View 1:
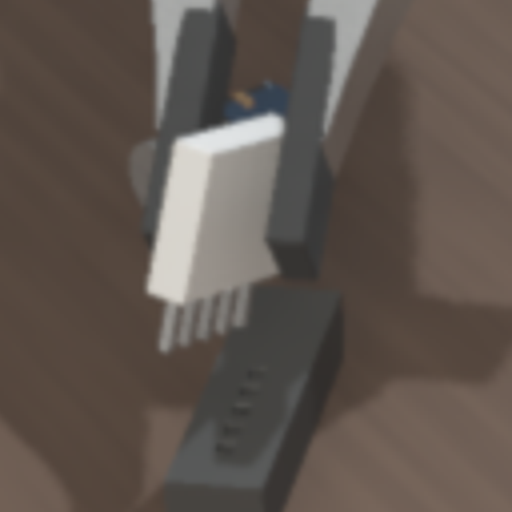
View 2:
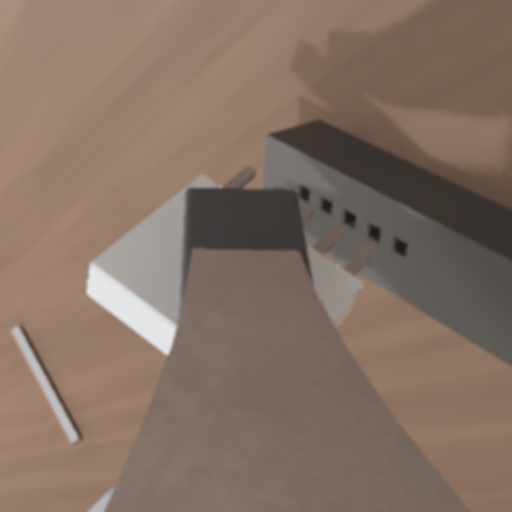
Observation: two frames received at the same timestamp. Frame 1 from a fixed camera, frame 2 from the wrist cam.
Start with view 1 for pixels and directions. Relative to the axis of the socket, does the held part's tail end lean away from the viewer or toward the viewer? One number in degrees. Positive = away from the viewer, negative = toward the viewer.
13
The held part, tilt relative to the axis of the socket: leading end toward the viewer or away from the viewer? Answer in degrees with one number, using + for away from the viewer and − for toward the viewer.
-13
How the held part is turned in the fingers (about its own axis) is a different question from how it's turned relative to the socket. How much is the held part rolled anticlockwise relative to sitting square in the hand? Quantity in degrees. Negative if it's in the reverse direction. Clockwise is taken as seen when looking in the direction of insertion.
-18
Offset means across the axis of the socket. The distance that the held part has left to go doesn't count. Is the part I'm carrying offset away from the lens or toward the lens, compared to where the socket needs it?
It's offset away from the lens.
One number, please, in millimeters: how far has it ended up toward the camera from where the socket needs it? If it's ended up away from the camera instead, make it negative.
-3.4 mm
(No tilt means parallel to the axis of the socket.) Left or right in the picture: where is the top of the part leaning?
Right
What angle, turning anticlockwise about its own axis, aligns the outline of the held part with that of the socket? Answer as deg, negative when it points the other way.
19
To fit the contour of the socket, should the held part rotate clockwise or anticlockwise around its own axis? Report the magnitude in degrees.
19 deg anticlockwise
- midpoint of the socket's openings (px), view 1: (241, 409)
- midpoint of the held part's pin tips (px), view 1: (203, 337)
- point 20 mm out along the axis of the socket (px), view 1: (234, 289)
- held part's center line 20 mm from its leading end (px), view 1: (228, 205)
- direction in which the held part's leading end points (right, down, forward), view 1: [-0.19, 0.96, 0.19]
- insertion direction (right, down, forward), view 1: [0.02, 0.90, 0.43]
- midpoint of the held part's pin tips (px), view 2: (309, 210)
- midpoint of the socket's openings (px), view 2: (349, 219)
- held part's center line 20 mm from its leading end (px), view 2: (223, 289)
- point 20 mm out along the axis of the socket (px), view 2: (243, 258)
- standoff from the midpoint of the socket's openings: 0.0103 m
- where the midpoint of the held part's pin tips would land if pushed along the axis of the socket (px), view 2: (362, 191)
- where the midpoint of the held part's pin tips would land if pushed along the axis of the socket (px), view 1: (207, 398)
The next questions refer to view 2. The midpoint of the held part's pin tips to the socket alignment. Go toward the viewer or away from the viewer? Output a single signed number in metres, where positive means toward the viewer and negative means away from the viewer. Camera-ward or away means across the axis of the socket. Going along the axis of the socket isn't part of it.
-0.0050
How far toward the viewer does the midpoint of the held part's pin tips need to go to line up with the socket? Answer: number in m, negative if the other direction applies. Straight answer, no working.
-0.0050
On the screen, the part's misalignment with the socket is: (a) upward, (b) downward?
(a) upward
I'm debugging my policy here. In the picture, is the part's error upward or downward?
Upward
